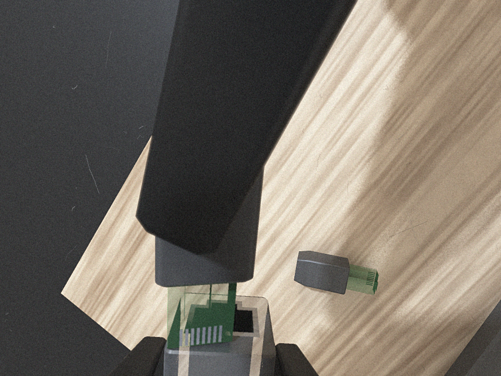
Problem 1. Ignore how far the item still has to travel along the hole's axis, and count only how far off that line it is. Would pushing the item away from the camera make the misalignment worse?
No

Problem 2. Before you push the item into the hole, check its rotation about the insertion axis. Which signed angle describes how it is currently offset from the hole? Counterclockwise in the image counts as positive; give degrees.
+12°

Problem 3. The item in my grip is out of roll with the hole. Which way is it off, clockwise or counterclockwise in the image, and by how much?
Counterclockwise, by 12°.

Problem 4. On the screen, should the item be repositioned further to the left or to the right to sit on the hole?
It should be repositioned further to the right.

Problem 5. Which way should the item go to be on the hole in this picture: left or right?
right

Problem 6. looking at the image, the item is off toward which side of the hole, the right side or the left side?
the left side

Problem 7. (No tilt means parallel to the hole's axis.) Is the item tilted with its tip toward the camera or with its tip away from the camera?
It's tilted 4° with its tip away from the camera.

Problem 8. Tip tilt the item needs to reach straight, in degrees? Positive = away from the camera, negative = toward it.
-4°

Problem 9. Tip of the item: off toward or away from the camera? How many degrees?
Away, 4°
